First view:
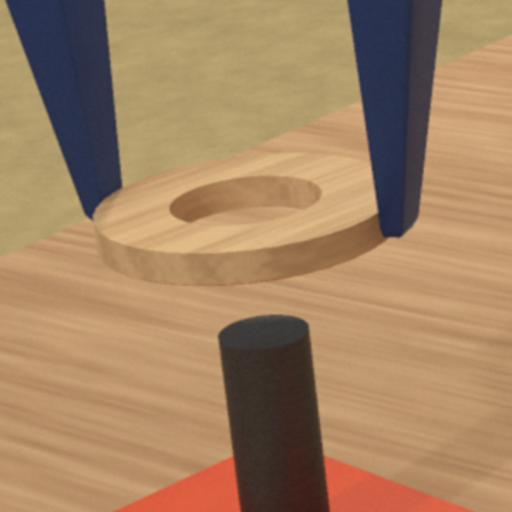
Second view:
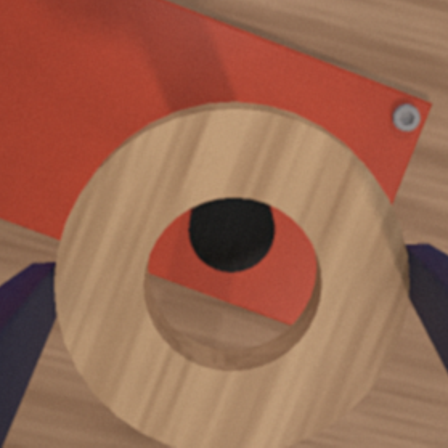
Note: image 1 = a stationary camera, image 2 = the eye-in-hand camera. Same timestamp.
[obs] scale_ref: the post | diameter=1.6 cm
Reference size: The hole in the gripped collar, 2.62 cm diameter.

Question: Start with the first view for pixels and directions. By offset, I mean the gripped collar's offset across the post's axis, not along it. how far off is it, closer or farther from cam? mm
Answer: closer, 1.0 mm

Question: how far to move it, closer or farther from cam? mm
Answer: farther, 1.0 mm

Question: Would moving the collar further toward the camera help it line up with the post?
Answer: No
